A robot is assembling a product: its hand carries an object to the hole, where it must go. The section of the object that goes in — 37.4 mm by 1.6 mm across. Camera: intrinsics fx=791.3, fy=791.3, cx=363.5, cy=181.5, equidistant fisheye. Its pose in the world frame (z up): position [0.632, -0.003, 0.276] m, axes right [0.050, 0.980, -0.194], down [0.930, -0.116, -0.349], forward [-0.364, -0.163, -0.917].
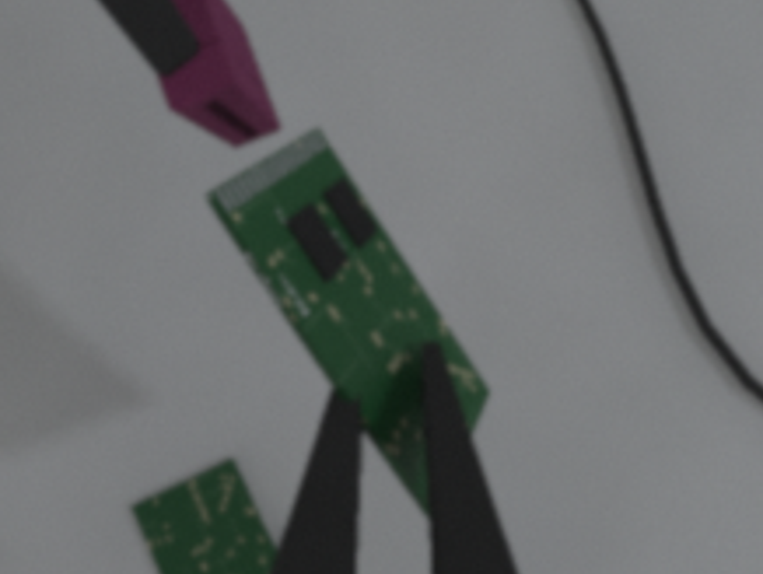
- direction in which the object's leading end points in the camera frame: [-0.54, -0.84, -0.07]
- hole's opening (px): (235, 122)
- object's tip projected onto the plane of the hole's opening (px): (249, 107)
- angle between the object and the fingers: 78°

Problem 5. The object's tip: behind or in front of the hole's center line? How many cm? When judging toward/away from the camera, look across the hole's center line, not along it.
Can't tell exactly from this view: somewhere between 1.30 cm in front and 0.10 cm in front. I'd look again from closer, or from another side.

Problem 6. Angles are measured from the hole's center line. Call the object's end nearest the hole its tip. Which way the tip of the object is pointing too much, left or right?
It points too much to the left.
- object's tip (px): (267, 156)

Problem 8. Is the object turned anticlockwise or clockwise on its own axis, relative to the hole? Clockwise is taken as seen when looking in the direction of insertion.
anticlockwise

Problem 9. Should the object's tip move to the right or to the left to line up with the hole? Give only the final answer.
left

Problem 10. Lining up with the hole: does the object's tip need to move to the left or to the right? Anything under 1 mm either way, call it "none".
left
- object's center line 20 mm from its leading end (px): (334, 259)

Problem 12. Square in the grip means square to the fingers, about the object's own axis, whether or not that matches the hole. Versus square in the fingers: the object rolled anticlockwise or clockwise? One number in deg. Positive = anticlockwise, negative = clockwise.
23

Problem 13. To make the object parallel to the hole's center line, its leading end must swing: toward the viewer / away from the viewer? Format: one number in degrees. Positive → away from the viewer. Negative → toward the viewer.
8

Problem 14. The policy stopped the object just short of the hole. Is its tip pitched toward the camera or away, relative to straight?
Its tip is pitched toward the camera.
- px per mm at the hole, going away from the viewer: 1.2
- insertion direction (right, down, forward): [-0.36, -0.93, 0.09]
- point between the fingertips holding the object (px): (393, 356)
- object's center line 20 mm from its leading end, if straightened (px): (311, 272)

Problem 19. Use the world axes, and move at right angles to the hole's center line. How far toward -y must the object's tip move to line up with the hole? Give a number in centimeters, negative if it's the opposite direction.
0.46
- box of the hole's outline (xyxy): [200, 99, 261, 139]

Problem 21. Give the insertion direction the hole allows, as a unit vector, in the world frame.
[-0.91, -0.26, 0.31]
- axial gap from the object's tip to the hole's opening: 0.88 cm

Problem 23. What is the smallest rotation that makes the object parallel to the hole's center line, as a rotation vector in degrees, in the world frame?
[-1, -10, -11]

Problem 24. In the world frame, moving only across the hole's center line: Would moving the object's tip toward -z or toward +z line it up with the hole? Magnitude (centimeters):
Hard to tell from this view: probably between 1.30 cm -z and 0.30 cm -z. A closer look or another angle would help.

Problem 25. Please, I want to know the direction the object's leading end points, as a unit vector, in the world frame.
[-0.78, -0.42, 0.46]
